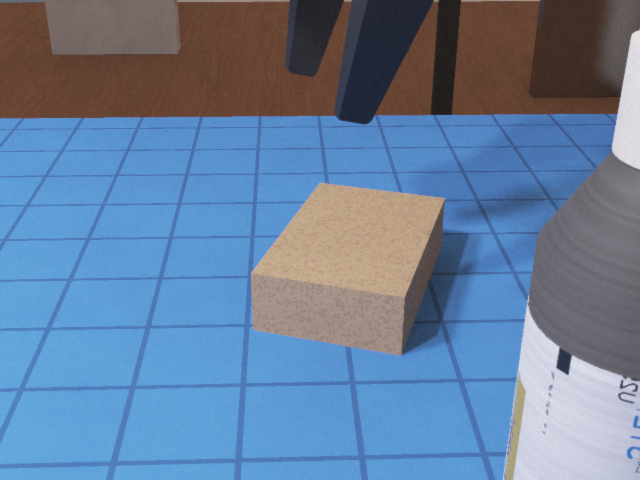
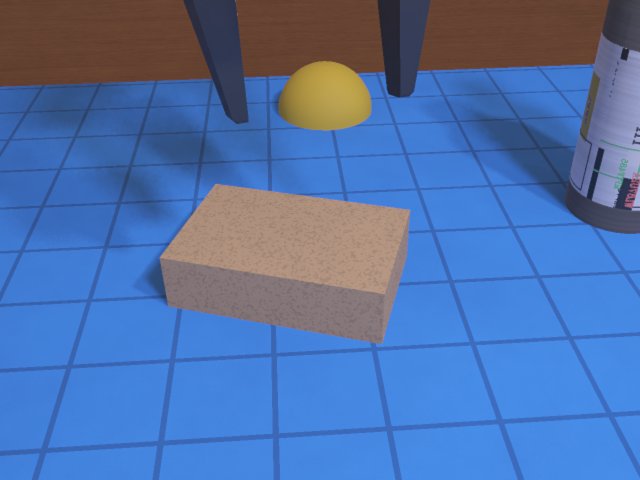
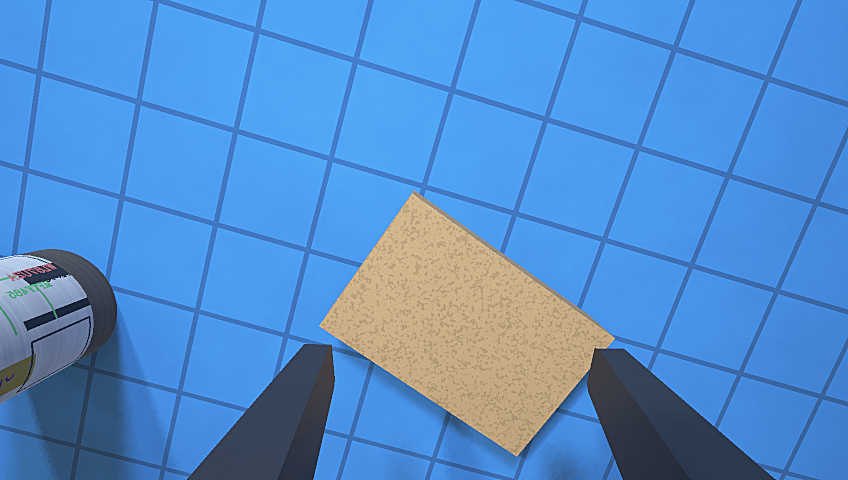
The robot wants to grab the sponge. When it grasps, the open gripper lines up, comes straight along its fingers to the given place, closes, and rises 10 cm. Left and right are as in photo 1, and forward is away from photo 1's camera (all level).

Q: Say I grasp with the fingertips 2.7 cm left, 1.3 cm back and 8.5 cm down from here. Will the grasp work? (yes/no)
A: no
